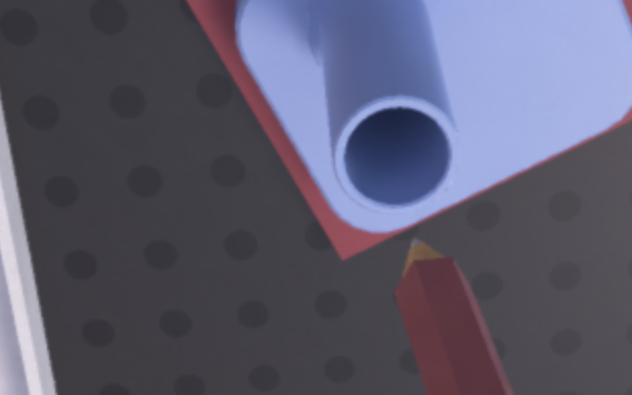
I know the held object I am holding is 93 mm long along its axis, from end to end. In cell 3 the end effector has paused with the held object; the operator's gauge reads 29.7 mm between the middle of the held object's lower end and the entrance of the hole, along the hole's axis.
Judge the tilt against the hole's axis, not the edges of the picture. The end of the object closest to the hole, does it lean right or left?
It leans left.
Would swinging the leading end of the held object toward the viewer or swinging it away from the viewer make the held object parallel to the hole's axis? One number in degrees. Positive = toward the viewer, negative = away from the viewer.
1
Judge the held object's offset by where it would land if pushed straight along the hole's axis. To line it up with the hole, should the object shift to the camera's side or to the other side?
the other side
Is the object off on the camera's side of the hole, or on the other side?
the camera's side
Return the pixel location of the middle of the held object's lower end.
(415, 241)
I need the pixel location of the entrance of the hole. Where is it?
(396, 158)
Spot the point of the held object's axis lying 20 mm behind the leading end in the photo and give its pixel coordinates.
(444, 321)
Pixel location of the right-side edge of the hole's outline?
(448, 148)
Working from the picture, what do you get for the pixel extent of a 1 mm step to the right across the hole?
6.9
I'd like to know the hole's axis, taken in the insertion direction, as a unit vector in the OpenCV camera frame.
[-0.06, -0.68, 0.73]
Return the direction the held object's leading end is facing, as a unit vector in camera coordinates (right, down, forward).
[-0.14, -0.65, 0.75]
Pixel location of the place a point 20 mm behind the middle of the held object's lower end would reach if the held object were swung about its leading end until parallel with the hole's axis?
(430, 327)
